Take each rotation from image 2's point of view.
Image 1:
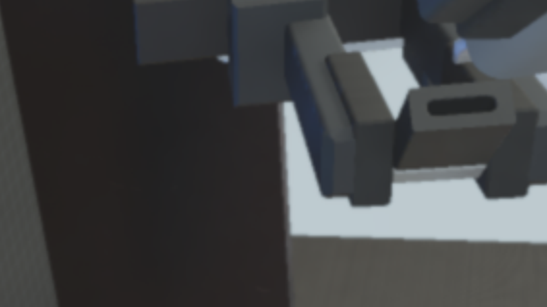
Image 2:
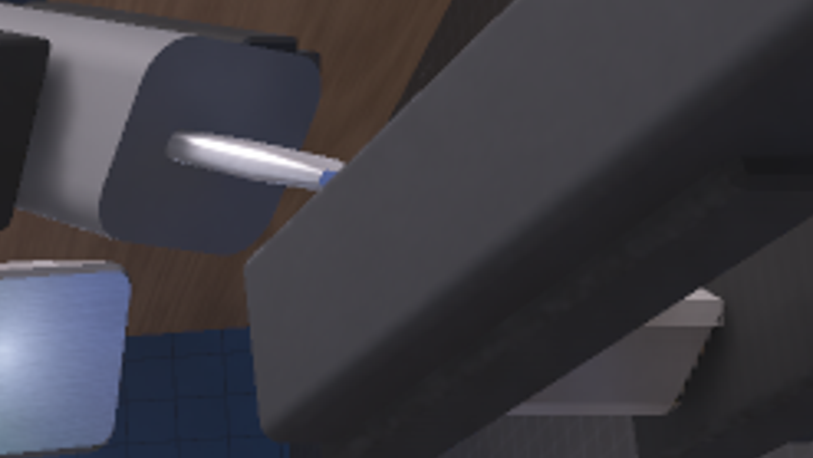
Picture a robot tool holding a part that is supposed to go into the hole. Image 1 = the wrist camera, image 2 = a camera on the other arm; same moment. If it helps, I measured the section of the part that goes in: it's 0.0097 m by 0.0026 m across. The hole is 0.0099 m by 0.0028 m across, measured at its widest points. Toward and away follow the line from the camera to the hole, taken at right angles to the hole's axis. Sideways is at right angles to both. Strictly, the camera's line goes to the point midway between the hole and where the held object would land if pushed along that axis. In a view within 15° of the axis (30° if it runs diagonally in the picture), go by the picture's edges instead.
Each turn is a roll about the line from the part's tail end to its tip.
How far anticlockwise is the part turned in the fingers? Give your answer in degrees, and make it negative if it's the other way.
-8

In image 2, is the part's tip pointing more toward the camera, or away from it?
Toward

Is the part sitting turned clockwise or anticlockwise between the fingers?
Clockwise
